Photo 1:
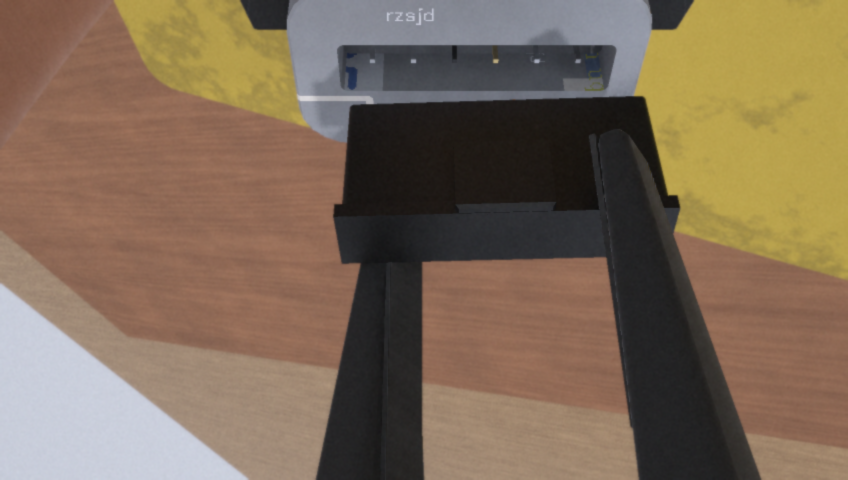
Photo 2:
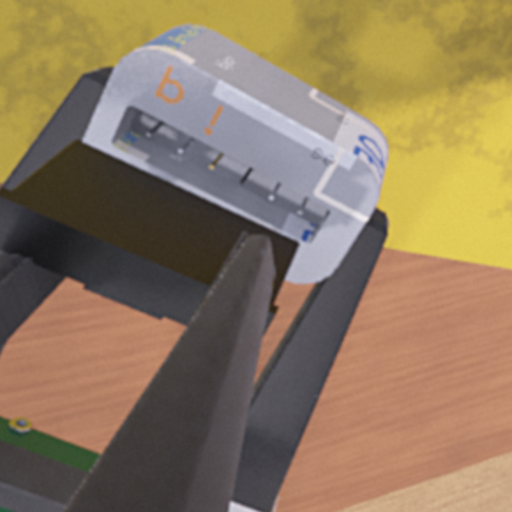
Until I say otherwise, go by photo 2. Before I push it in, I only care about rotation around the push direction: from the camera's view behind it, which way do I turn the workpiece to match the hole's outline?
Clockwise
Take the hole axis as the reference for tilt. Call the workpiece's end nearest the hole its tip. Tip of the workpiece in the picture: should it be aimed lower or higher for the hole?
lower
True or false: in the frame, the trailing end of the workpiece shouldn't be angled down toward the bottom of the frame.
True
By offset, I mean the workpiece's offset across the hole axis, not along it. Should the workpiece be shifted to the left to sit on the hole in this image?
No
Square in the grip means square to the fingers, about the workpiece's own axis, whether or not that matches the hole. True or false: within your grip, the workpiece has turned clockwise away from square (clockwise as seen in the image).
True
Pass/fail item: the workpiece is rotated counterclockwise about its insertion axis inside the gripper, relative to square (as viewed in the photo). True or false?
False
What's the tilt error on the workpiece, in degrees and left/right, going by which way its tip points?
2° right
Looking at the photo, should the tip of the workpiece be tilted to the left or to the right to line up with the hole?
To the left.
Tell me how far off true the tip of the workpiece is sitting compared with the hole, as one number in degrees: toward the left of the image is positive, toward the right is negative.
-2°
